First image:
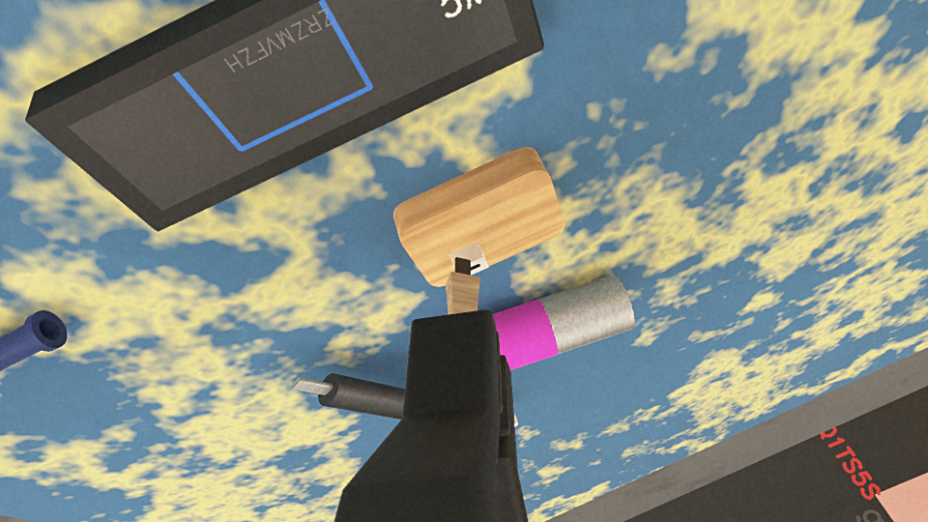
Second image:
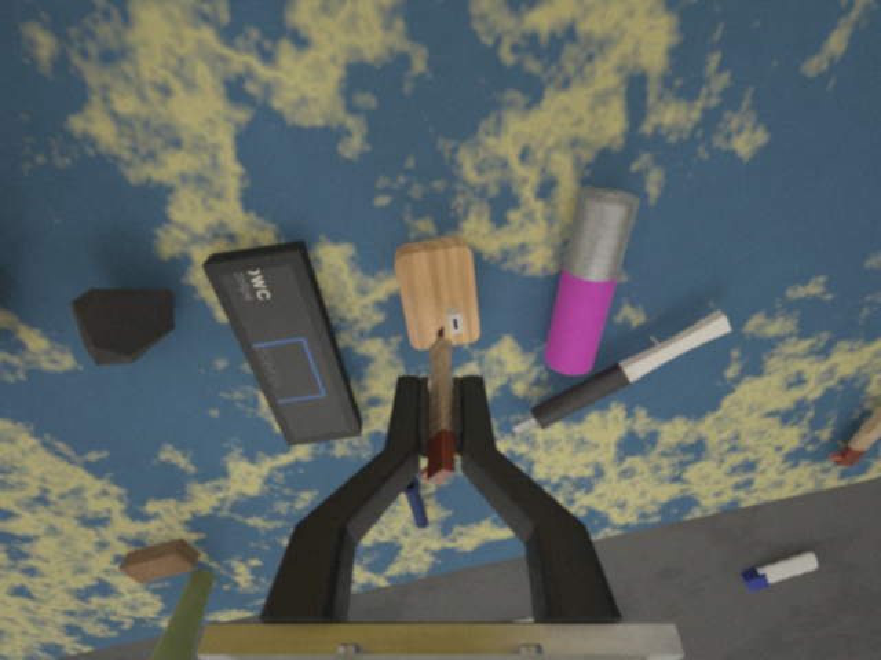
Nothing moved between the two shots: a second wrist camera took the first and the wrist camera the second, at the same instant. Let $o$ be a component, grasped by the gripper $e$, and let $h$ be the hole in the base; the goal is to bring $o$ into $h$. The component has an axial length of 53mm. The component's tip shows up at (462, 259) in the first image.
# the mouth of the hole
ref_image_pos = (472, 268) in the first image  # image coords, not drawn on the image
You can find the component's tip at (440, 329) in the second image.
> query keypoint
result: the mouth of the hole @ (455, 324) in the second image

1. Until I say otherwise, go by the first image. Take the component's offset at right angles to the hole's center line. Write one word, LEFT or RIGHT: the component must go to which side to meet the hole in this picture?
RIGHT
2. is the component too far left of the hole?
yes
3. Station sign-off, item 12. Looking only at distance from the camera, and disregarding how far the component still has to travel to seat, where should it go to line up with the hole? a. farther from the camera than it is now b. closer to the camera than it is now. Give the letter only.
a
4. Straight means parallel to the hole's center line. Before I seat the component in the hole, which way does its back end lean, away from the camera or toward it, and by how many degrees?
Toward the camera, by 4 degrees.
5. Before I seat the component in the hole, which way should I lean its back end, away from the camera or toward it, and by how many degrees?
Away from the camera, by 4 degrees.
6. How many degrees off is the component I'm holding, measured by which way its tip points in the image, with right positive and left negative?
15°
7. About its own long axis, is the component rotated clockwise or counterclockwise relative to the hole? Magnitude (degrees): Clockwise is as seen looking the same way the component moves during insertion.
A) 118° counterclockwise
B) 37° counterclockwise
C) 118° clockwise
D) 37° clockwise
D
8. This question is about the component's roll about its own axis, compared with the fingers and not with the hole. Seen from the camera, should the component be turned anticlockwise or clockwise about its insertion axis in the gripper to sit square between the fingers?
Anticlockwise
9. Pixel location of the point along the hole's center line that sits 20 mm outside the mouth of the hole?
(495, 332)
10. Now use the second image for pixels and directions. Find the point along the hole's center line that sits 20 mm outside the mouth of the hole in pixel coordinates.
(461, 358)
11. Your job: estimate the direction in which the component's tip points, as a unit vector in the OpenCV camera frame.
[0.00, -0.75, 0.67]
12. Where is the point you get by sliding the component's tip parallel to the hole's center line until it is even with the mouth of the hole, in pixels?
(440, 328)
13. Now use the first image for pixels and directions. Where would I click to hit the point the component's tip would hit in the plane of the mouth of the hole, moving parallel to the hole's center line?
(462, 257)
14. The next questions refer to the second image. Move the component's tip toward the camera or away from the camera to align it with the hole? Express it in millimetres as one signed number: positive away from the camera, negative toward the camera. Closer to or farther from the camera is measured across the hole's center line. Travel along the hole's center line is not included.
-0.7
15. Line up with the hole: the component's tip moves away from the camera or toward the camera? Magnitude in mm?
Toward, 0.7 mm
